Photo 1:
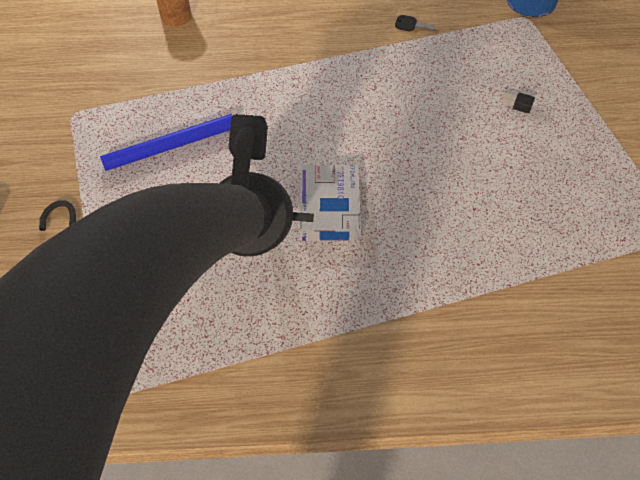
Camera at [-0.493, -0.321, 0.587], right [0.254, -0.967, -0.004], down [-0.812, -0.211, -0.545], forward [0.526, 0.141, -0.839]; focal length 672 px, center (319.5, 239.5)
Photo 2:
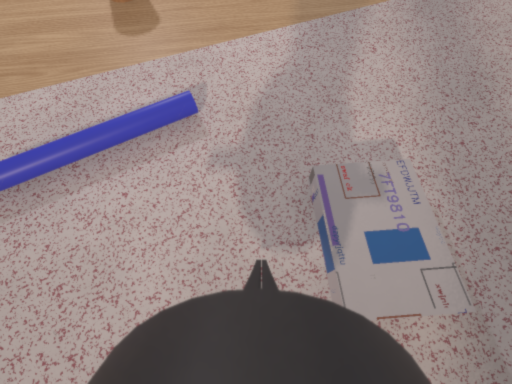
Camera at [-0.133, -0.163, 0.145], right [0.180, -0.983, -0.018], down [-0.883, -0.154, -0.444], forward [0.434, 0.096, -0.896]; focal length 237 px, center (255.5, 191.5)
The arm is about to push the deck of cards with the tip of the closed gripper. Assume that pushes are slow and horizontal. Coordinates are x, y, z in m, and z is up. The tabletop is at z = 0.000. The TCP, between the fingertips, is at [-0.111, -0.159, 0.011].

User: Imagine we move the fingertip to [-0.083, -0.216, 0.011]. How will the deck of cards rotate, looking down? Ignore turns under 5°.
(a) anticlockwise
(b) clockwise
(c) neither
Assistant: c
